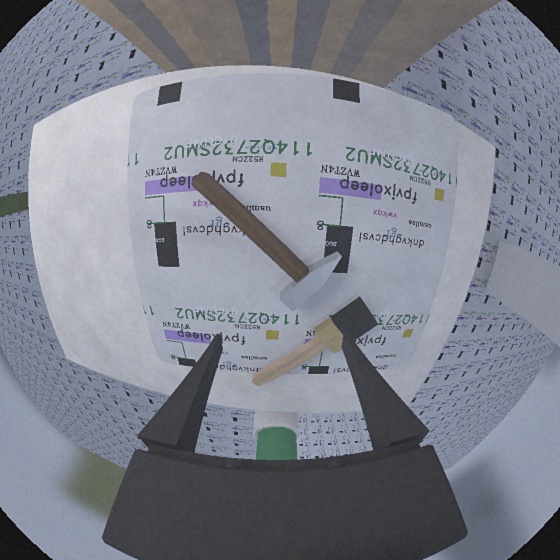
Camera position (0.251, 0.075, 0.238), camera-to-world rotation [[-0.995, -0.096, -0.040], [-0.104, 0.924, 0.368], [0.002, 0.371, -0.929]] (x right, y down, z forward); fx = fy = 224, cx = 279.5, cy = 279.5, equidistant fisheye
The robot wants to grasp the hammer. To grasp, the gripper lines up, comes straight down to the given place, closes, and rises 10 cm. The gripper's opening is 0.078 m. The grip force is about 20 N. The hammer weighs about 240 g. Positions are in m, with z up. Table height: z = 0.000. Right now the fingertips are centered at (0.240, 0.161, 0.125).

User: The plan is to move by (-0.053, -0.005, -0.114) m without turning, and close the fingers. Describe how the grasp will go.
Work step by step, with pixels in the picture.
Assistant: Open fingertips: (294, 277) and (362, 276)
Their height above the table: 0.010 m
Way in: a finger hits the hammer at (294, 287).
Answer: A finger hits the hammer on the way in.

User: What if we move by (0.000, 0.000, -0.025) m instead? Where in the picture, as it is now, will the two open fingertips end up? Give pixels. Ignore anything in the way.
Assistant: (228, 320) and (334, 319)

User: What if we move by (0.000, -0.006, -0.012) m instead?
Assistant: (225, 323) and (340, 321)

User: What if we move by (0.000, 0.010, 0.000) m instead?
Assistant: (222, 352) and (338, 351)

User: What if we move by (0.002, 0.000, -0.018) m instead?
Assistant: (224, 325) and (334, 324)
